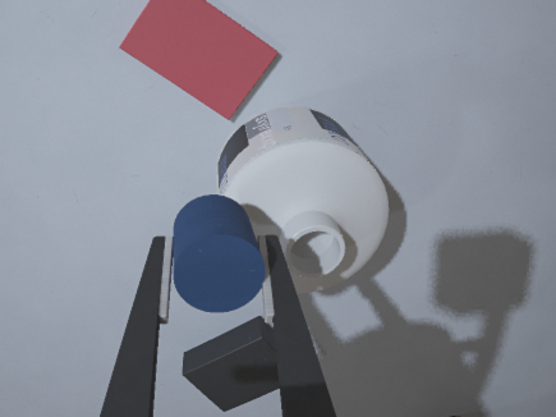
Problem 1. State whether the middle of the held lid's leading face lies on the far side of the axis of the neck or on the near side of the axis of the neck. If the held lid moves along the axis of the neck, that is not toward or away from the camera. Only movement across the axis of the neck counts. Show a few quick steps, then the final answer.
Leading end at [212, 230], neck at [315, 253]
Gap along the axis ≈ 1.4 mm
Pushed straight on, it lands at [212, 227]
Its miss has a component of 44.0 px to the near side
Scale that way ≈ 2.53 px/mm
Offset = 44.0 / 2.53 = 17.4 mm
So: Near side

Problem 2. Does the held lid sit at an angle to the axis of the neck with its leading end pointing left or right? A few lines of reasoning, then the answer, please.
Leading end at [212, 230]
20 mm back along its center line: [217, 260]
If it were straight, that would be at [212, 264]
The difference has a component of 6.0 px right
At about 3.47 px/mm, that's 6.0 / 3.47 = 1.7 mm
Its back end leans asin(1.7 / 20) = 5° that way, so its leading end points left
So: Left

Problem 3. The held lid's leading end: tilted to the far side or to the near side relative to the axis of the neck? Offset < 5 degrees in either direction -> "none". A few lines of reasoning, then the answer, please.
Leading end at [212, 230]
20 mm back along its center line: [217, 260]
If it were straight, that would be at [212, 264]
The difference has a component of 3.2 px to the near side
At about 2.89 px/mm, that's 3.2 / 2.89 = 1.1 mm
Its back end leans asin(1.1 / 20) = 3° that way, so its leading end points to the far side
So: none

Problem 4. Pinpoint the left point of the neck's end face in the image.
[285, 259]

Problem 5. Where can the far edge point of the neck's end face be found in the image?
[318, 276]

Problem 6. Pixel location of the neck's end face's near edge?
[312, 227]

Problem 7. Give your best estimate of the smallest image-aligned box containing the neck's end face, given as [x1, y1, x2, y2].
[285, 227, 344, 277]

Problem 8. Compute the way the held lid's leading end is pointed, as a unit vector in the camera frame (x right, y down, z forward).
[-0.08, -0.27, 0.96]

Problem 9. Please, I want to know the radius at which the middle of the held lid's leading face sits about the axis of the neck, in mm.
36.7 mm
